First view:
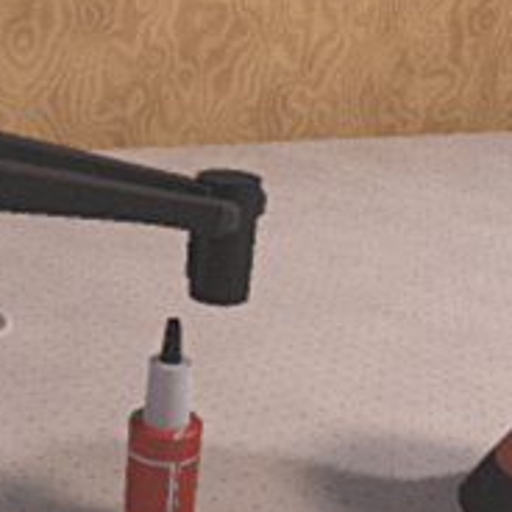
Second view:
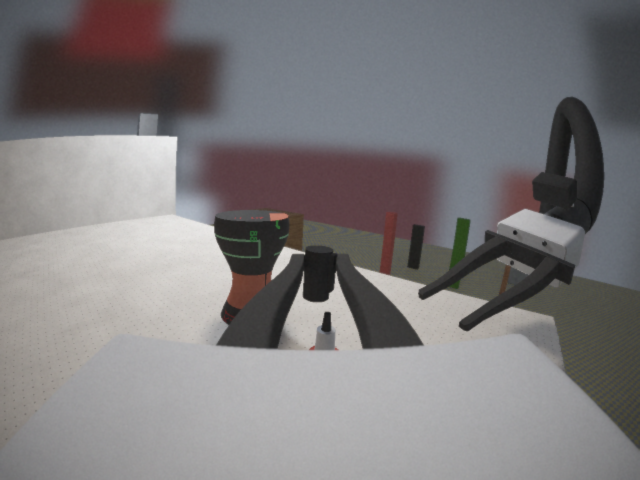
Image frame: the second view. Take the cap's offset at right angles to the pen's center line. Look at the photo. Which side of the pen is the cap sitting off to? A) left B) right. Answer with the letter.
A

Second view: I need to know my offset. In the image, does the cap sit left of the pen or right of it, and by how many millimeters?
Left of it, 7.3 mm

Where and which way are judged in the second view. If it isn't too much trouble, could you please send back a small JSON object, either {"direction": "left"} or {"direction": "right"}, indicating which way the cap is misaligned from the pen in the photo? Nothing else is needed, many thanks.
{"direction": "left"}

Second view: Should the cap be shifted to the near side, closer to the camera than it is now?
Yes
